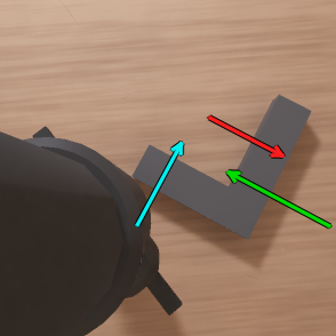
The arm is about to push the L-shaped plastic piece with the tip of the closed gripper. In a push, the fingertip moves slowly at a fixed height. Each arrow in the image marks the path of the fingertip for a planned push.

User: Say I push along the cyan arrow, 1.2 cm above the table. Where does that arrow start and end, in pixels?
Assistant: From (137, 224) to (181, 143)

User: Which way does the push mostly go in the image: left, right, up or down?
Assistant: up

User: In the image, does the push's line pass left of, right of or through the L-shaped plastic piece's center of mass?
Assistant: Left of it

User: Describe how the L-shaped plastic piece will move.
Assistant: It slides, and turns clockwise by about 30° (seen from above).
